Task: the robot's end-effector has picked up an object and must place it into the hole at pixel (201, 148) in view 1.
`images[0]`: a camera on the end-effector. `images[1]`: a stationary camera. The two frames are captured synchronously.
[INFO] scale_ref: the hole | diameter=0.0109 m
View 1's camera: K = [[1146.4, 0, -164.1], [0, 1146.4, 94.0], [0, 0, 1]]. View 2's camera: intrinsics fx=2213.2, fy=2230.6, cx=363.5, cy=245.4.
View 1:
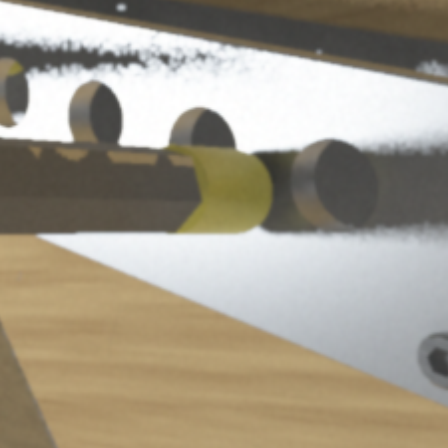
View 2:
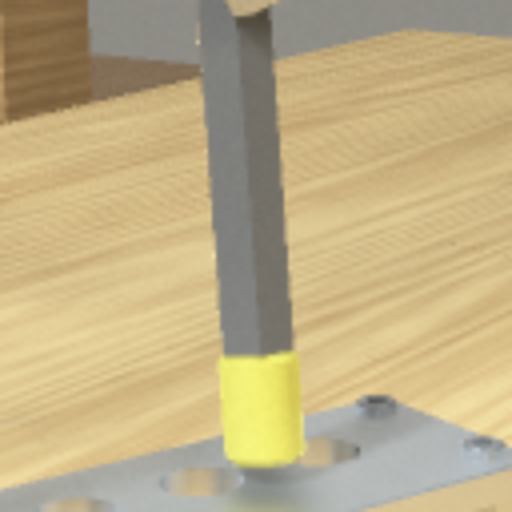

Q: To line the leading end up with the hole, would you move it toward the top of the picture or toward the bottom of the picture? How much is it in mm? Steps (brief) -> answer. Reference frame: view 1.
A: Leading end at (238, 191), hole at (201, 148)
Gap along the axis ≈ 2.0 mm
Pushed straight in, it lands at (249, 190)
Its miss has a component of 48.0 px toward the bottom of the picture
Scale that way ≈ 8.12 px/mm
Offset = 48.0 / 8.12 = 5.9 mm
Answer: up, 5.9 mm
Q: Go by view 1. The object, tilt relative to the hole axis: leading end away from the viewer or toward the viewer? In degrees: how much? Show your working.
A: Leading end at (238, 191)
30 mm back along its center line: (70, 186)
If it were straight, that would be at (58, 221)
The difference has a component of 15.4 px toward the viewer
At about 6.71 px/mm, that's 15.4 / 6.71 = 2.3 mm
Its rear end leans asin(2.3 / 30) = 4° that way, so its leading end points away from the viewer
Answer: away, 4 degrees
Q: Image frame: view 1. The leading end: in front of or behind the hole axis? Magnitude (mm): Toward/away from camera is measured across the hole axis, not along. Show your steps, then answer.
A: View 1: leading end at (238, 191), hole at (201, 148)
View 2: leading end at (266, 460), hole at (201, 481)
Let g be the gap along the axis, d the offset away from view 1's camera, and s the offset downward in view 1
s ≈ 5.9 mm
In view 1 it looks -3.4 mm out along the axis: 0.63 g + 0.78 d - 0.02 s = -3.4
In view 2 it looks 2.3 mm out along the axis: 0.94 g - 0.27 d - 0.2 s = 2.3
Solving: g = 2.0 mm, d = -5.8 mm
Answer: in front, 5.8 mm
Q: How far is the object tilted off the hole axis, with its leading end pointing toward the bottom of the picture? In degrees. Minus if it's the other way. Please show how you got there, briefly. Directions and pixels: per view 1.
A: Leading end at (238, 191)
30 mm back along its center line: (70, 186)
If it were straight, that would be at (58, 221)
The difference has a component of 32.9 px toward the top of the picture
At about 9.55 px/mm, that's 32.9 / 9.55 = 3.4 mm
Its rear end leans asin(3.4 / 30) = 7° that way, so its leading end points toward the bottom of the picture
Answer: 7
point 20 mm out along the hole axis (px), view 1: (89, 162)
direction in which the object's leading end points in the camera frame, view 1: [0.80, 0.07, 0.60]
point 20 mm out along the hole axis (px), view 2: (197, 328)
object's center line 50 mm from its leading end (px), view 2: (237, 65)
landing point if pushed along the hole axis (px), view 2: (266, 475)
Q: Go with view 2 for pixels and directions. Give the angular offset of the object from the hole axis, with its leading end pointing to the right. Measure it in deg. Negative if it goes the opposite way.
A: 3
